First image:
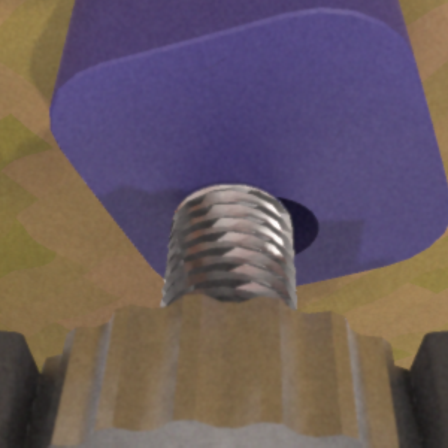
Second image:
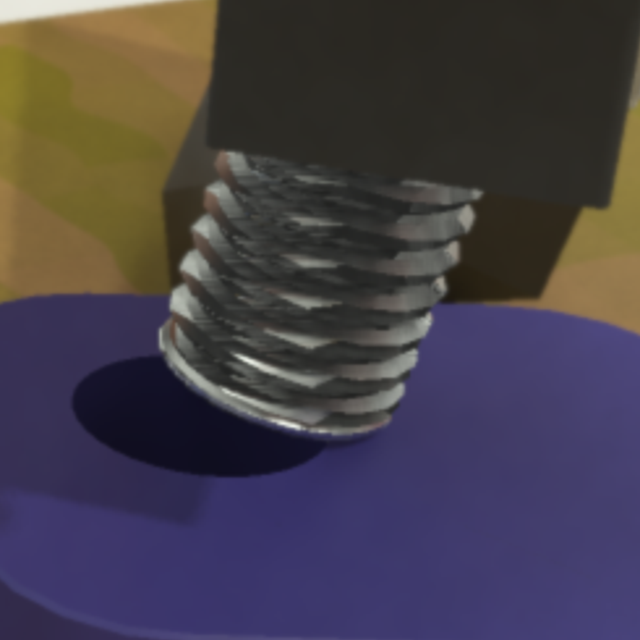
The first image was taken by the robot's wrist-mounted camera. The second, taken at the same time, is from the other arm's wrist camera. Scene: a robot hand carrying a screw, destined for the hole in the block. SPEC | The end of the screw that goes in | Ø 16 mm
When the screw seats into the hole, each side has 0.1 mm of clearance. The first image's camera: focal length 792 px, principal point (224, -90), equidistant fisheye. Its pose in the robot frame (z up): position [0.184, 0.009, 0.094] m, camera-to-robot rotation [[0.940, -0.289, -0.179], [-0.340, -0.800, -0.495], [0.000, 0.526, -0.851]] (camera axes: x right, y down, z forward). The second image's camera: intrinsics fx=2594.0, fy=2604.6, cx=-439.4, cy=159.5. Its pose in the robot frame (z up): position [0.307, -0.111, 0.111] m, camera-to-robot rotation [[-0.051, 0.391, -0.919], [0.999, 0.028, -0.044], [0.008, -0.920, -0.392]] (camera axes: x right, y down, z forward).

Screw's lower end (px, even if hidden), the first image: (231, 224)
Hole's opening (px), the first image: (258, 231)
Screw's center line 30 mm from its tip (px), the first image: (225, 415)
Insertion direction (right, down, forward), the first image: [0.00, -0.53, 0.85]
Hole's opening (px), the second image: (199, 413)
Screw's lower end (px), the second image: (273, 378)
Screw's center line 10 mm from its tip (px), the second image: (322, 244)
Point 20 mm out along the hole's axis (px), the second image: (233, 125)
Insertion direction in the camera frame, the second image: [-0.01, 0.92, 0.39]
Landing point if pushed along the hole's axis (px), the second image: (270, 399)
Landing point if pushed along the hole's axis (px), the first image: (231, 215)

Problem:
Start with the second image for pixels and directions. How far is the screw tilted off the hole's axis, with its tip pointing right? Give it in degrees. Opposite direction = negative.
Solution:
-11

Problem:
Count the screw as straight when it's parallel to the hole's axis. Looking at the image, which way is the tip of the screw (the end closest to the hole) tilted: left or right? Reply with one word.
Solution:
left

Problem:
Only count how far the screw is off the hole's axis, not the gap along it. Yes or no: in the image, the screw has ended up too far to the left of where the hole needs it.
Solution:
No

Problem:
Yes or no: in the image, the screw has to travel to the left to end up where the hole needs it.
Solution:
Yes

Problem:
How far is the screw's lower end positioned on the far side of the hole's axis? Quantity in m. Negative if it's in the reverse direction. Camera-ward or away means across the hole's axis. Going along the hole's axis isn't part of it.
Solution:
0.0033

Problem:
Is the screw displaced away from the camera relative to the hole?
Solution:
Yes
